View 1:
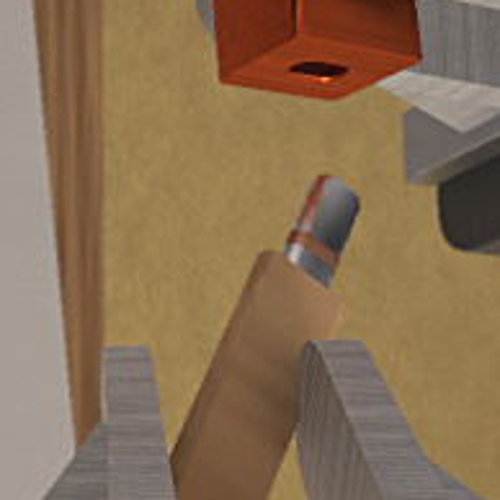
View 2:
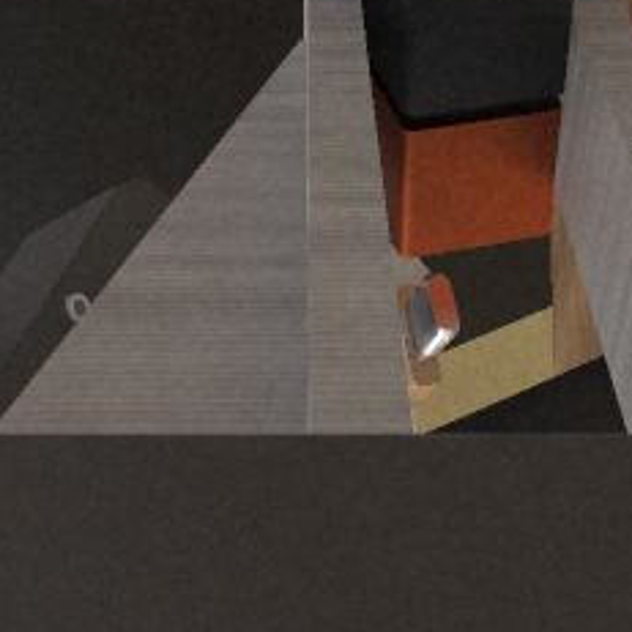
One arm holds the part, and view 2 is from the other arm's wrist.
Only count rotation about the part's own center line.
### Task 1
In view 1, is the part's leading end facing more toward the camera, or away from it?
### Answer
Away
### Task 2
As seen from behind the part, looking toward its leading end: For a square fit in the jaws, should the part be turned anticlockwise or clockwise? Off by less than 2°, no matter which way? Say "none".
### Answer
Anticlockwise
